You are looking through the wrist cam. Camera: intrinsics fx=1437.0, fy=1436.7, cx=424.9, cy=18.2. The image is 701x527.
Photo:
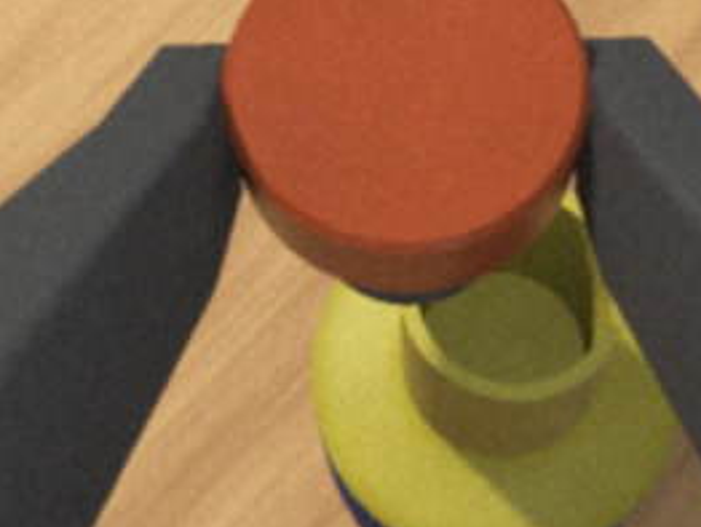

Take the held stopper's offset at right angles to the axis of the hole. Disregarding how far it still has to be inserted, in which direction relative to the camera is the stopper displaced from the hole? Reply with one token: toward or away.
away
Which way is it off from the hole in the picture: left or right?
Left
